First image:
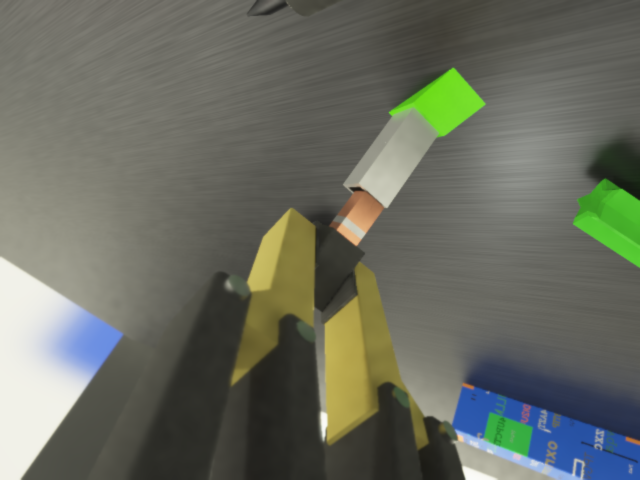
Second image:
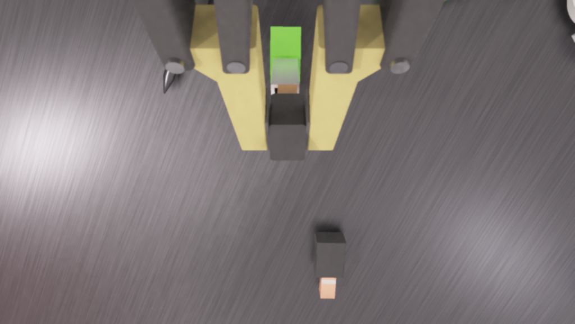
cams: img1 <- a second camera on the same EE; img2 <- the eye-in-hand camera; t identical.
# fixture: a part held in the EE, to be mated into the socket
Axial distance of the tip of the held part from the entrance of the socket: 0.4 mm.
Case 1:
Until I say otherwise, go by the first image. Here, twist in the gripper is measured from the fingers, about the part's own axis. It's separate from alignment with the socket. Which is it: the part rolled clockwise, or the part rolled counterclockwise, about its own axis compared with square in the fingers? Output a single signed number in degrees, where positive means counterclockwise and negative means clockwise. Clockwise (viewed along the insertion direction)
0
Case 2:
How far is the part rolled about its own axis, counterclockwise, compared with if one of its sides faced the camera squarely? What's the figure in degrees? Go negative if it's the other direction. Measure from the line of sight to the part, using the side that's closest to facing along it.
-20
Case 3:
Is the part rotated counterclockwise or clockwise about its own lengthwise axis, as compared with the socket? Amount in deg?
counterclockwise, 1 degree
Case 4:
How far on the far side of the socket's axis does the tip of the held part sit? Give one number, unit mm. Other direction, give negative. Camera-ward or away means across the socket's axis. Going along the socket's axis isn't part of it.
-2
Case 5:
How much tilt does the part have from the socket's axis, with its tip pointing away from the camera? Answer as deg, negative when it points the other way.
-3
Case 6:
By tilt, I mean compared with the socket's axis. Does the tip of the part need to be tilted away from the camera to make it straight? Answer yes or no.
yes
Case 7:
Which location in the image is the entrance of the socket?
(364, 196)
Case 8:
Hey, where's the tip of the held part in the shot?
(369, 198)
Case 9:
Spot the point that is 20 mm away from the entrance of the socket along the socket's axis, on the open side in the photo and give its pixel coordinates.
(327, 248)
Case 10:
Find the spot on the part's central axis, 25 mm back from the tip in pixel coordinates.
(321, 264)
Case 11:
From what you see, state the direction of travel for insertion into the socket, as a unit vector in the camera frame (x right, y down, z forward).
[0.58, -0.81, 0.14]
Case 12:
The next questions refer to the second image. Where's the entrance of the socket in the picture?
(285, 97)
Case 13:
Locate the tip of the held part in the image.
(287, 92)
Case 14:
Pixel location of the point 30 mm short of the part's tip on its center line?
(287, 133)
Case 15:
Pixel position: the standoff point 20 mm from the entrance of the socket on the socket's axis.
(284, 121)
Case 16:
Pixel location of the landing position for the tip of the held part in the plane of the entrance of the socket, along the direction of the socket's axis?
(287, 91)
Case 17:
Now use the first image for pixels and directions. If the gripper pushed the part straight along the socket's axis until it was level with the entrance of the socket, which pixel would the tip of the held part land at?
(370, 197)
